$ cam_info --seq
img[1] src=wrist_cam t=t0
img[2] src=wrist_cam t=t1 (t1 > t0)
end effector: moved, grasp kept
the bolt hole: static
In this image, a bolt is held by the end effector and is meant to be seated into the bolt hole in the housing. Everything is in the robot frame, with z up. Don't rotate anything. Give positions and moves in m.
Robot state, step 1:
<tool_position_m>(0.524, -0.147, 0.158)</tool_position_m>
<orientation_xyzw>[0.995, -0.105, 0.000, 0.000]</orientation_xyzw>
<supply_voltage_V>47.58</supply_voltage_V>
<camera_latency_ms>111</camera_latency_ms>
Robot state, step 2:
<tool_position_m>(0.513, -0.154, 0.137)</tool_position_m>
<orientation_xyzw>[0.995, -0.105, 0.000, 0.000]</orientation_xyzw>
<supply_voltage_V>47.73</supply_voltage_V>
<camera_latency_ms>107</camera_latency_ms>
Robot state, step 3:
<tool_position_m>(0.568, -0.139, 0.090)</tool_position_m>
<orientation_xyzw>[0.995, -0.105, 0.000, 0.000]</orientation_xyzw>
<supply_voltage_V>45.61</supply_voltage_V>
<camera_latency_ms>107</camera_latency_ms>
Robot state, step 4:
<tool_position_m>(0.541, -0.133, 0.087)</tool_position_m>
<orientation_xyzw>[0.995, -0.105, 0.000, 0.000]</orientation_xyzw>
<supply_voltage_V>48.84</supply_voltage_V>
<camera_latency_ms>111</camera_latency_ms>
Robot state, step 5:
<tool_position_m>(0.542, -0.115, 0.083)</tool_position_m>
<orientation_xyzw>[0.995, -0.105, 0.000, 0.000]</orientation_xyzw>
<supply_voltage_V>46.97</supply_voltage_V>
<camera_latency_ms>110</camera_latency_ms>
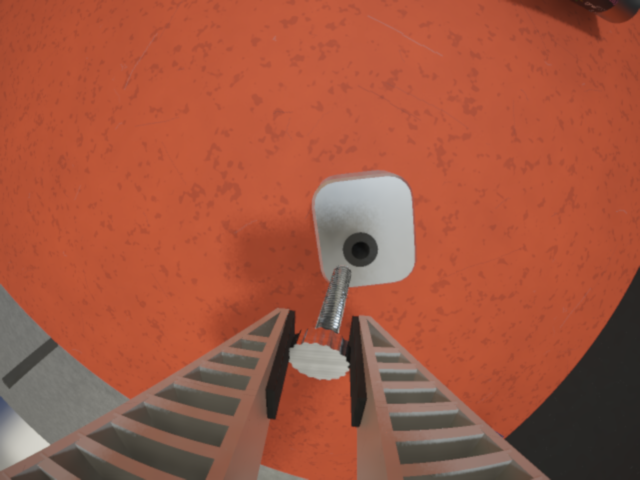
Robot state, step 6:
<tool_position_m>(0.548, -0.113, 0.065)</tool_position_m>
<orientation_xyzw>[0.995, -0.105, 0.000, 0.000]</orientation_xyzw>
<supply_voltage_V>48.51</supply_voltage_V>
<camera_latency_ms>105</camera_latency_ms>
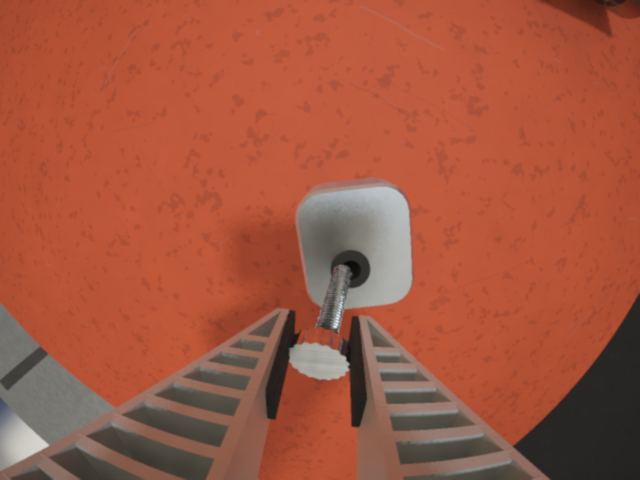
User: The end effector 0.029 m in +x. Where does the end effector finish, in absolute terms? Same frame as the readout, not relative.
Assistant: (0.577, -0.113, 0.065)
